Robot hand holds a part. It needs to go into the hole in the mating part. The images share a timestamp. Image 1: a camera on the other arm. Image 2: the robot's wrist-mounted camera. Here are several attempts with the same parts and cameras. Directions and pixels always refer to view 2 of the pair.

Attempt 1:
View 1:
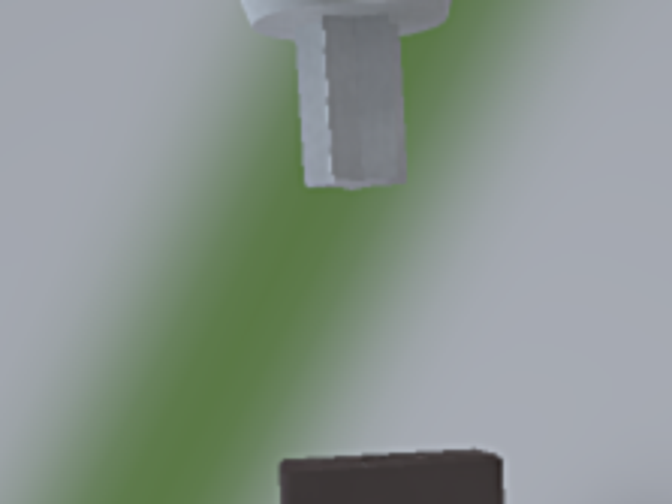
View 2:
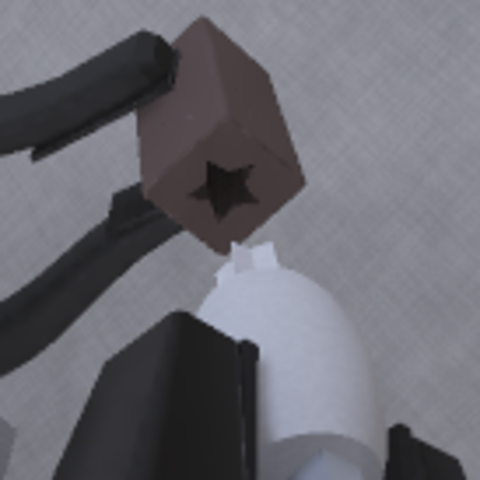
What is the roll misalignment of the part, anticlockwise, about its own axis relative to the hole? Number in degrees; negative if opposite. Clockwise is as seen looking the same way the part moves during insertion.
5
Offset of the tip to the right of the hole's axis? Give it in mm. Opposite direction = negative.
0.8
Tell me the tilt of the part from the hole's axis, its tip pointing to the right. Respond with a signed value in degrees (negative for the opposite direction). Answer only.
0
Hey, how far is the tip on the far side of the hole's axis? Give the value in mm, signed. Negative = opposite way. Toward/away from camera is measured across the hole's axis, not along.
-1.3

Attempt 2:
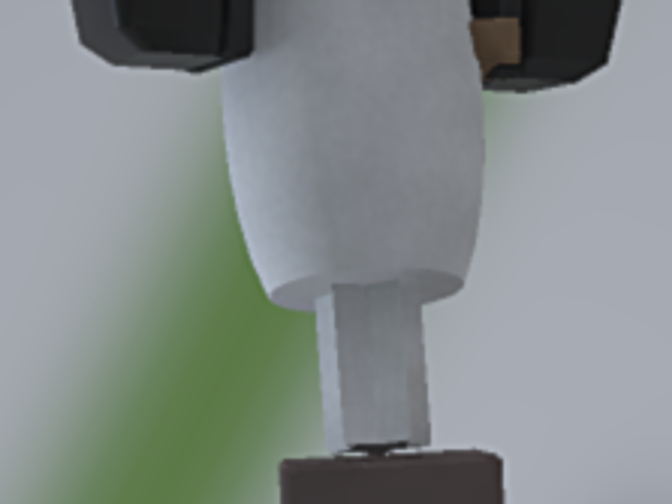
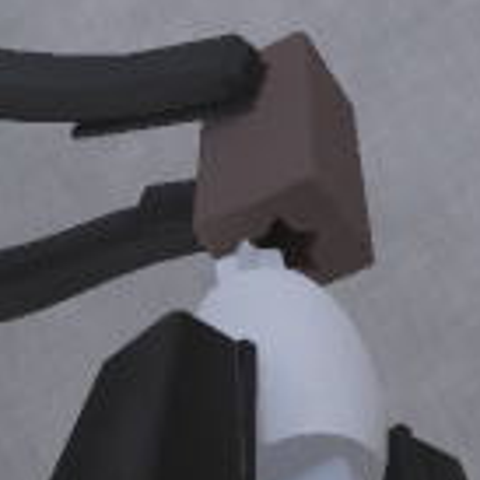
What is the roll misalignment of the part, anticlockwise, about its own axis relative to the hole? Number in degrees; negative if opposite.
-4
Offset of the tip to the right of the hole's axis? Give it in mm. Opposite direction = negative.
-4.0
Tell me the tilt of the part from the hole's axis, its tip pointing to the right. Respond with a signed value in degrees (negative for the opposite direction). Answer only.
-8
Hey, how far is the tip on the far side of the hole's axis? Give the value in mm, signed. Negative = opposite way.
1.5

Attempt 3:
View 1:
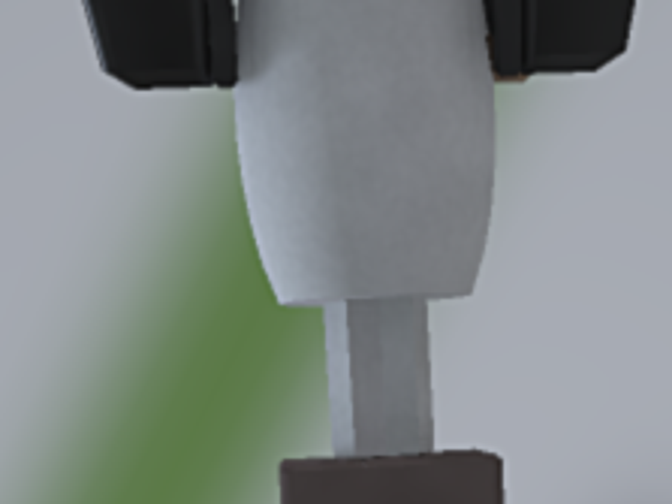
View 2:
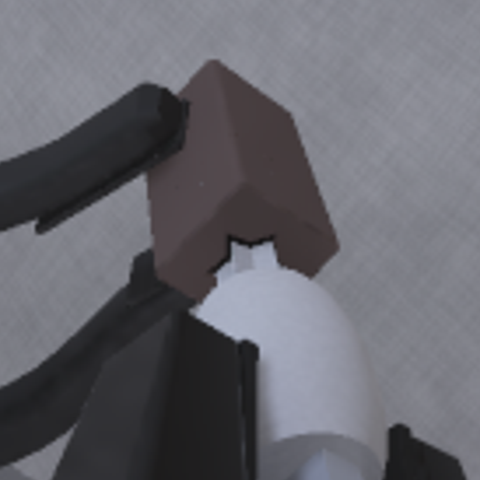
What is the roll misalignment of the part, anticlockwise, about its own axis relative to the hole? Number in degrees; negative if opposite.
0
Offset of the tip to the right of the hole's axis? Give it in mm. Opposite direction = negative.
0.0
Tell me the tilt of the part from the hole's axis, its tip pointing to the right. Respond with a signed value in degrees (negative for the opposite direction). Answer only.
0
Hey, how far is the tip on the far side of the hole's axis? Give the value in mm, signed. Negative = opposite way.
0.0

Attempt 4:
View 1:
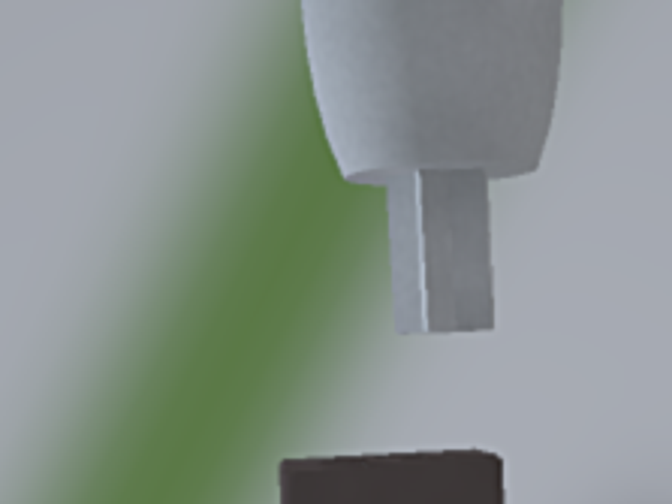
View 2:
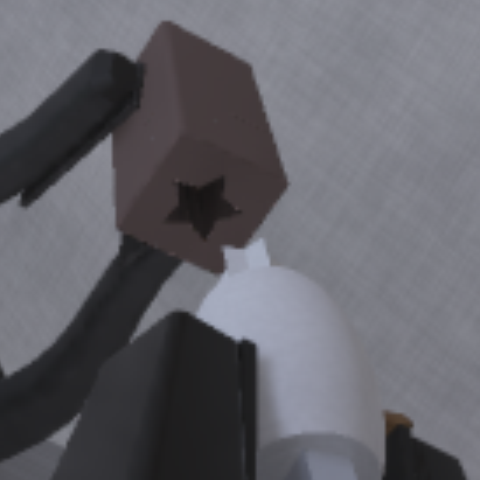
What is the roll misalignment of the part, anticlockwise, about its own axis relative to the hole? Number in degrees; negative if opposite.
8
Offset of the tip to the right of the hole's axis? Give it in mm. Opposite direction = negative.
3.8
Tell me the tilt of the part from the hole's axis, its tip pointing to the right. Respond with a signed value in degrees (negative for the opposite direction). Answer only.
0
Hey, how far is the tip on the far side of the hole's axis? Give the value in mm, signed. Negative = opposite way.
3.2

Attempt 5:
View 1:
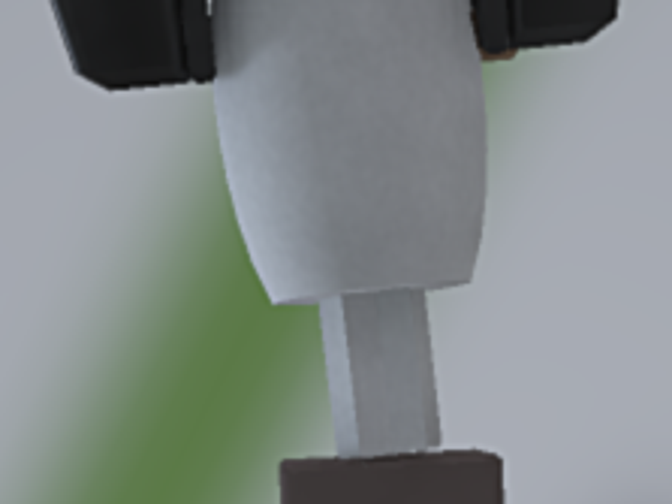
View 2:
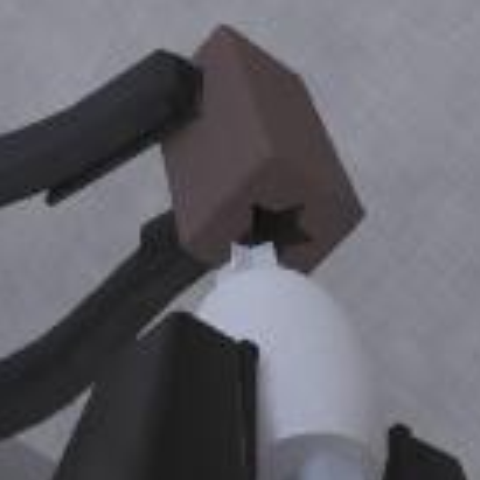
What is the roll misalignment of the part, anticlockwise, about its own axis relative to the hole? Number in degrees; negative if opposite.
0
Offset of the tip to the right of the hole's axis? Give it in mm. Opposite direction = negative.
-3.8
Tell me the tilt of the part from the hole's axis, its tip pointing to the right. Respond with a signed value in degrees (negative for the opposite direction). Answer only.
2
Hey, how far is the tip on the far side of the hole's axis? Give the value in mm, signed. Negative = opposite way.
2.9

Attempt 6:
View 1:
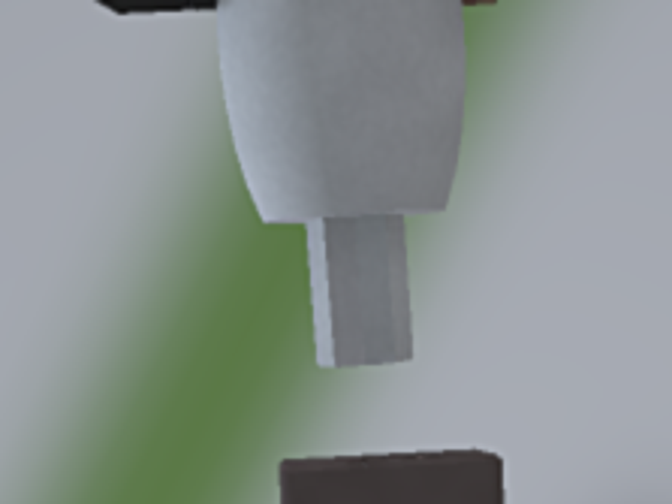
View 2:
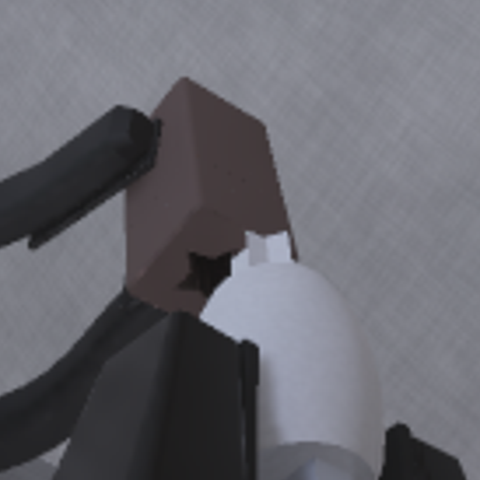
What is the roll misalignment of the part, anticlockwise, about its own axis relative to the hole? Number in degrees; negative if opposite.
-4
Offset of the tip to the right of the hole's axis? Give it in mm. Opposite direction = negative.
6.3
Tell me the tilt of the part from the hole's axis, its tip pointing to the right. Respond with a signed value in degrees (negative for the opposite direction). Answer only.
3
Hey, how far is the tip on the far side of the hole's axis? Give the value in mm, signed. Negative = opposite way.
-7.3
